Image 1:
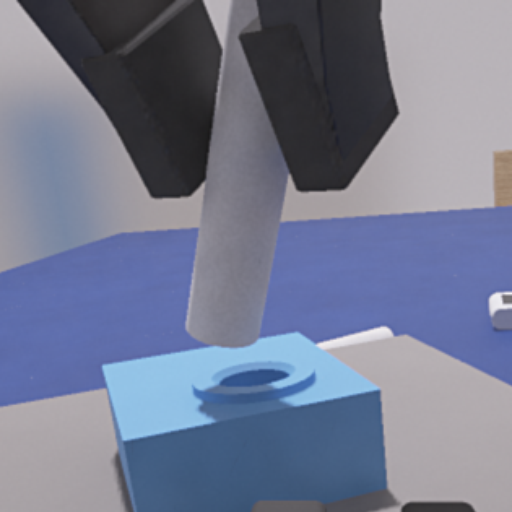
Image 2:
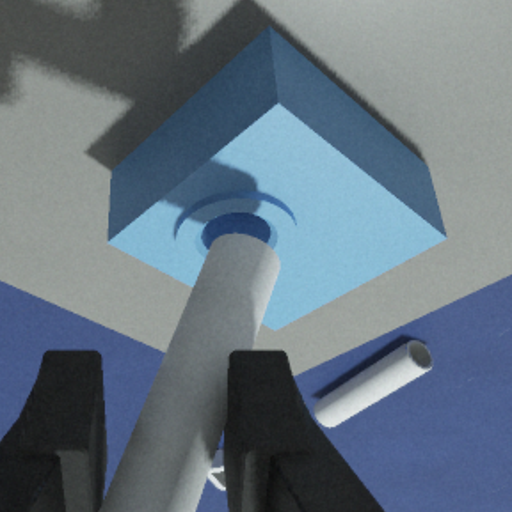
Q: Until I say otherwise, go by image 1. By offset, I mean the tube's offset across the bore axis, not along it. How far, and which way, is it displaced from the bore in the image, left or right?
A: 5 mm left

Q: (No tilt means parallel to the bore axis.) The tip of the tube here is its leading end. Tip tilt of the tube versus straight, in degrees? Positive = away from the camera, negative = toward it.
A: +12.8°

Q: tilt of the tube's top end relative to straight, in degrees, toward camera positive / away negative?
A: +12.8°

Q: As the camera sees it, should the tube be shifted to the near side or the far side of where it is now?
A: the far side

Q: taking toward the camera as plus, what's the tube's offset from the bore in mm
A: +6 mm

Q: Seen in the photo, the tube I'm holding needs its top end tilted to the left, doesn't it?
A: Yes

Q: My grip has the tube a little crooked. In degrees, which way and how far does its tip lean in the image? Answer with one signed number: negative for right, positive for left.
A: 15.3°

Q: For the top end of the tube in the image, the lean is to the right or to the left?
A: right
